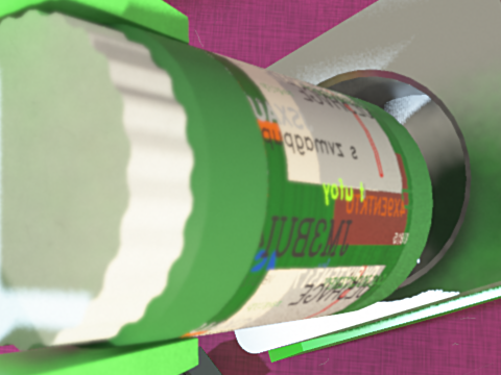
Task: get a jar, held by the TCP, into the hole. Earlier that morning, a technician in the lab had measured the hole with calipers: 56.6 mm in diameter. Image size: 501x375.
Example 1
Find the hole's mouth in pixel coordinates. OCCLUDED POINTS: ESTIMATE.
(355, 182)
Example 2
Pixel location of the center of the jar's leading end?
(329, 206)
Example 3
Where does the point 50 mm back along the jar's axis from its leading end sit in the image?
(200, 195)
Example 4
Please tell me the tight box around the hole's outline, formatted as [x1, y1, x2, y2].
[266, 76, 463, 288]
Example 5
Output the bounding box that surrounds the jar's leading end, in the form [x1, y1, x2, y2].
[249, 106, 427, 305]
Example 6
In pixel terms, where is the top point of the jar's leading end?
(338, 106)
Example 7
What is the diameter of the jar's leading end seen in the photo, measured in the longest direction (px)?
200 px
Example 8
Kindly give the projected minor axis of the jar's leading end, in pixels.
177 px
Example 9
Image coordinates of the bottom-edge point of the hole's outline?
(346, 288)
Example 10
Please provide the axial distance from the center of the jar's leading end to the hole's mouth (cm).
1.36 cm
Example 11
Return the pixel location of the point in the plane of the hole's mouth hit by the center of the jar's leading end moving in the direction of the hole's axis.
(354, 207)
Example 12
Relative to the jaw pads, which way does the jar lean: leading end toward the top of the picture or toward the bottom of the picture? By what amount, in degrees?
down, 1.3°
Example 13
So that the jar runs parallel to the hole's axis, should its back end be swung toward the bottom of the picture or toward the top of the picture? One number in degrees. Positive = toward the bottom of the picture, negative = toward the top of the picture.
+1.1
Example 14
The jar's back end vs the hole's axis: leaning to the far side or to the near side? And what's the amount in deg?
far side, 1.4°
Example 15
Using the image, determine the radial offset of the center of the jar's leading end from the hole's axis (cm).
0.65 cm
